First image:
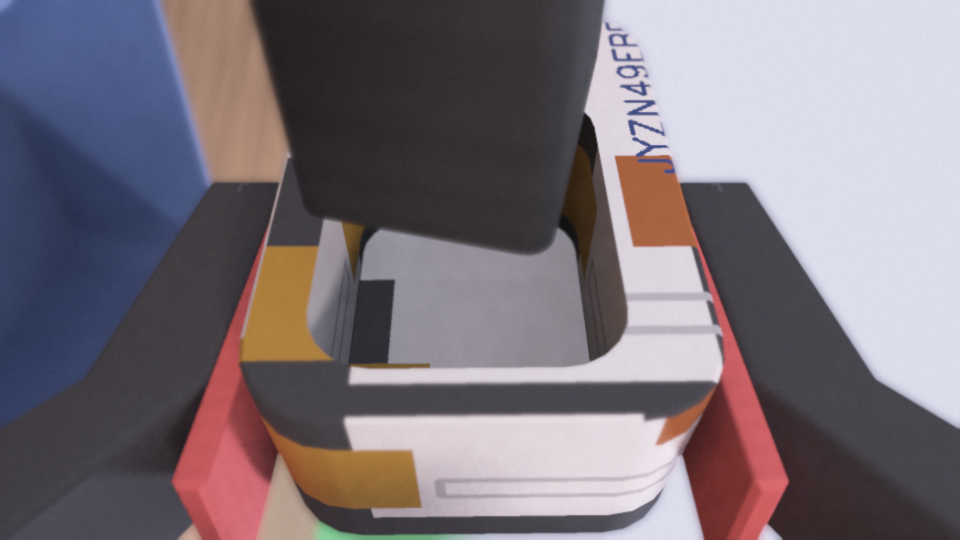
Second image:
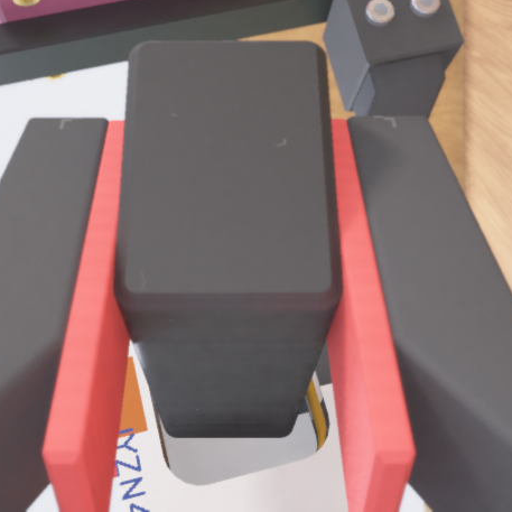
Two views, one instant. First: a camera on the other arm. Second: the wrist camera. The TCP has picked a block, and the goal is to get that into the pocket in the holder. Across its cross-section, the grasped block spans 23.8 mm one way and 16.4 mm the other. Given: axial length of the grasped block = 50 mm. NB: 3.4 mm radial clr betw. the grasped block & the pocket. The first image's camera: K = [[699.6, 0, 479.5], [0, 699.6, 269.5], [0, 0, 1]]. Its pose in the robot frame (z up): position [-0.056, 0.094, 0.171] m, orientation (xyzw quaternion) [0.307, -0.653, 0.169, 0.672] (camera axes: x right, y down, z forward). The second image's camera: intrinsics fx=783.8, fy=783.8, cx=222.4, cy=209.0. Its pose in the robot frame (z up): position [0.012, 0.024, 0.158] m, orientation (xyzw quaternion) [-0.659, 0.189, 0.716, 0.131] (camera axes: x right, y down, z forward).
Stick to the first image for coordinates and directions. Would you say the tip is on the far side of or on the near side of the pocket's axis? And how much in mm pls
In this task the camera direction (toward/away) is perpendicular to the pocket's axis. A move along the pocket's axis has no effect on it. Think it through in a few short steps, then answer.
The first image: tip at [466, 129], pocket at [467, 208]
The second image: tip at [228, 347], pocket at [227, 362]
Let g be the gap along the axis, d the offset away from the first image's camera, and s the offset to the right in the first image
s ≈ 0.0 mm
In the first image it looks 5.8 mm out along the axis: 0.71 g + 0.71 d = 5.8
In the second image it looks 2.0 mm out along the axis: 0.26 g - 0.93 d - 0.25 s = 2.0
Solving: g = 8.1 mm, d = 0.1 mm
Answer: far side, 0.1 mm

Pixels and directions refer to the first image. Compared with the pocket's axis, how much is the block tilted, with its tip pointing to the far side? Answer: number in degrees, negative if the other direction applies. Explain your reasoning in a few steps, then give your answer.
If it were straight, the block would be seen about 51° from end-on
It's seen about 51° from end-on
Its back end leans 51 - 51 = 0°
Answer: 0

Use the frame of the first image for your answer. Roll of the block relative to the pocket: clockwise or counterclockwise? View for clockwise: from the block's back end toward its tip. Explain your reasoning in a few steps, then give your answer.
Across its tip, its midline runs from [372, 114] to [563, 144]
Matched to the pocket, that would run from [367, 129] to [564, 128]
So it's rolled about 14° clockwise
Answer: clockwise
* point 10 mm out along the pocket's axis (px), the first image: [466, 108]
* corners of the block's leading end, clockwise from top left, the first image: [415, 36], [585, 59], [535, 256], [317, 216]
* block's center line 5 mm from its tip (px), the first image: [465, 70]
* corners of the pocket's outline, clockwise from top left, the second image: [126, 283], [277, 248], [339, 449], [171, 494]
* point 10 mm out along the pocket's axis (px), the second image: [227, 342]
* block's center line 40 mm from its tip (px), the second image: [228, 214]
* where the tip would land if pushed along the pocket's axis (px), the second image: [228, 363]
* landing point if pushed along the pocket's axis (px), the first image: [467, 206]
